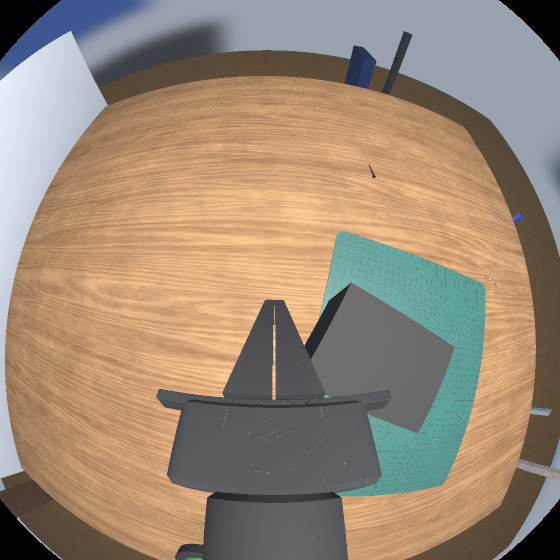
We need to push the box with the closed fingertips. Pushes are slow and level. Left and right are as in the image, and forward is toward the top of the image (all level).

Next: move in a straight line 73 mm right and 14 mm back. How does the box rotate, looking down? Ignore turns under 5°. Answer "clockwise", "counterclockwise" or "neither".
clockwise

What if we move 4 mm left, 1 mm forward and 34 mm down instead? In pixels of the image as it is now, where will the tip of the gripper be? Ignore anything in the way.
[270, 307]

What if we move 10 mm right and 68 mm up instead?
[294, 277]

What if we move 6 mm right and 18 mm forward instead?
[282, 279]
